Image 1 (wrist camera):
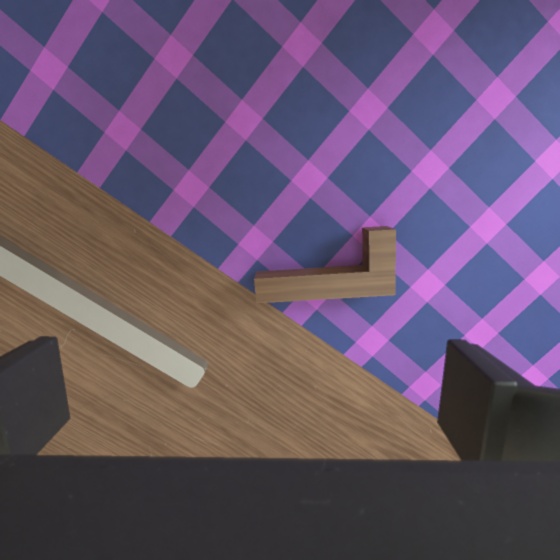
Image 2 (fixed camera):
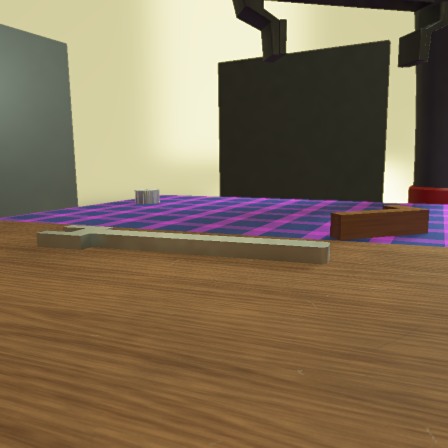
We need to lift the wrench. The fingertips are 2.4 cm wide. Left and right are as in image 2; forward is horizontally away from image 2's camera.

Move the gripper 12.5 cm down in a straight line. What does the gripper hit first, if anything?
The L-shaped wooden piece
